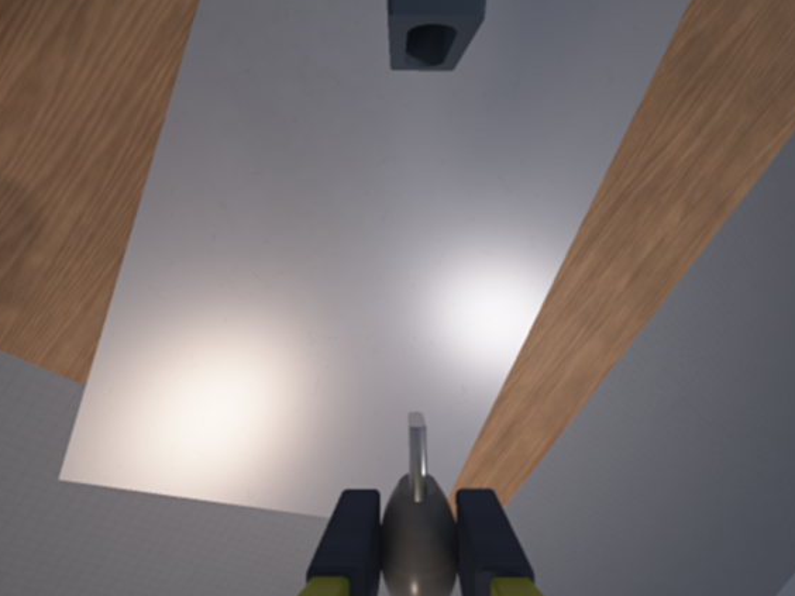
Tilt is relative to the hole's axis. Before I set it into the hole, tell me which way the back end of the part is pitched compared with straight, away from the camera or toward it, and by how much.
Toward the camera by 28.1°

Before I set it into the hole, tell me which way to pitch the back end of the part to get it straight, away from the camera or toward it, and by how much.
Away from the camera by 28.1°

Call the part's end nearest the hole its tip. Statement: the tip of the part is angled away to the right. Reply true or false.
false

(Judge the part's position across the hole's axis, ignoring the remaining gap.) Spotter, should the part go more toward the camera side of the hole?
Yes

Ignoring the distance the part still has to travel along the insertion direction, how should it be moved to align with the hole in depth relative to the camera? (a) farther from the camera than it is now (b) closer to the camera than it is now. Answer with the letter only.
b

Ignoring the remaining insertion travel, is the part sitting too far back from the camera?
Yes.
